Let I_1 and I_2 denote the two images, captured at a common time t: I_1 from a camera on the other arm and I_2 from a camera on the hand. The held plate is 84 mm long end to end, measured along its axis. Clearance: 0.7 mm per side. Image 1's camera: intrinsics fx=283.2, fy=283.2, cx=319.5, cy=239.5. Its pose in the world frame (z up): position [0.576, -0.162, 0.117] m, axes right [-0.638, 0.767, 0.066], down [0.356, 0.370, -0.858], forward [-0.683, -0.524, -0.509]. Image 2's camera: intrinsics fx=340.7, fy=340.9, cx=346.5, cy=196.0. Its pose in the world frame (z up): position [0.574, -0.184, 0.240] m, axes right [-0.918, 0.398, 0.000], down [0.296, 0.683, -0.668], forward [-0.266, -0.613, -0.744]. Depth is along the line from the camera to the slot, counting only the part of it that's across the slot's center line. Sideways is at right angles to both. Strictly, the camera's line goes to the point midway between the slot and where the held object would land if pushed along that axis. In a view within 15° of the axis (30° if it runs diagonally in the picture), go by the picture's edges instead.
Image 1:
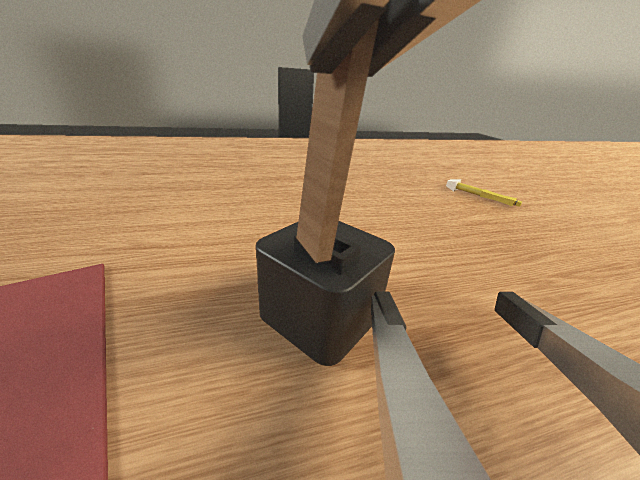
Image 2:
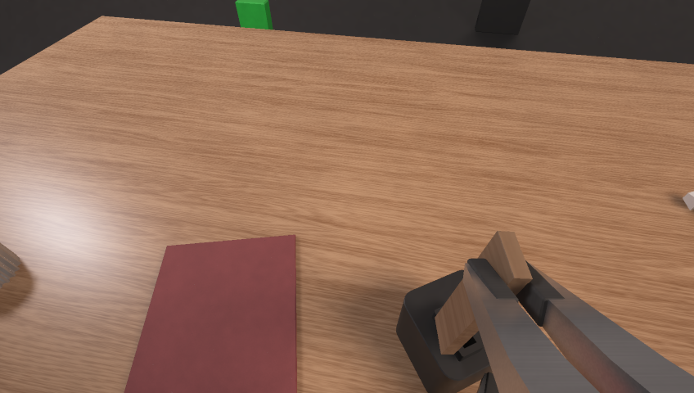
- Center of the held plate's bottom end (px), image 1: x=312, y=248
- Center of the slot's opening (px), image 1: x=327, y=240
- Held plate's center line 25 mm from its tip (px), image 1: x=321, y=191
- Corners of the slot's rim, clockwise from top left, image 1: x=303, y=235, x=315, y=229, x=351, y=246, x=340, y=253
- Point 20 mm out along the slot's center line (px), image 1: x=330, y=198
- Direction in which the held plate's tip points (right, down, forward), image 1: [-0.15, 0.86, 0.49]
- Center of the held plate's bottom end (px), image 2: x=443, y=335
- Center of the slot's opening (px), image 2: x=458, y=327
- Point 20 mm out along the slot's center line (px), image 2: x=468, y=312
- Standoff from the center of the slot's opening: 1 mm
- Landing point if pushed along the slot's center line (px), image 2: x=443, y=335
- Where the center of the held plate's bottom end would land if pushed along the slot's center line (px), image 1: x=312, y=249

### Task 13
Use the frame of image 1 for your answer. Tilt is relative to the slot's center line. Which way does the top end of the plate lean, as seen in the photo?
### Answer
Right

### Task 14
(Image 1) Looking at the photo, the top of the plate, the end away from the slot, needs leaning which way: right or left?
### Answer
left

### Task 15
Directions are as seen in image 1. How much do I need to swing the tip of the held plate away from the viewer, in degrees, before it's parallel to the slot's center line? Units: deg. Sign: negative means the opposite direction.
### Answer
1

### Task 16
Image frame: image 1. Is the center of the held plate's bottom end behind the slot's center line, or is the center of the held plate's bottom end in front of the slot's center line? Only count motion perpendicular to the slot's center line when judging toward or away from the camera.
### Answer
In front

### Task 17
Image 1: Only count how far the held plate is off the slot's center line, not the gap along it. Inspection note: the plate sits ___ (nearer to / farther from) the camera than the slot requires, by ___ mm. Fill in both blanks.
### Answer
Nearer to, 9 mm

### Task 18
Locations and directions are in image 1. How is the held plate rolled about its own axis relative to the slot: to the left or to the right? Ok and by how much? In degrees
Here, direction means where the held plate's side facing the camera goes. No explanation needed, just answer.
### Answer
23° left

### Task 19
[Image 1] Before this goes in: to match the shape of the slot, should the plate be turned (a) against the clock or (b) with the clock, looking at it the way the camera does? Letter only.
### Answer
a
